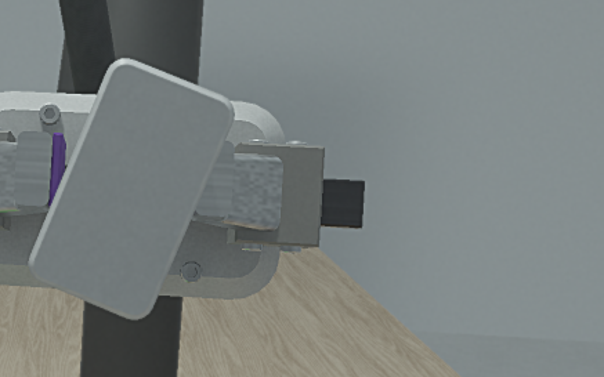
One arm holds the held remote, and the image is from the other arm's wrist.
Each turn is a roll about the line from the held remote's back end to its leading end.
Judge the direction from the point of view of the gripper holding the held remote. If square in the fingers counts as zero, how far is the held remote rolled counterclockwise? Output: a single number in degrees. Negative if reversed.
+19
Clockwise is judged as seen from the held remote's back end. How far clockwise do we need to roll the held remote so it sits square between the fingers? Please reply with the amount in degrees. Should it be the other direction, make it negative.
+19
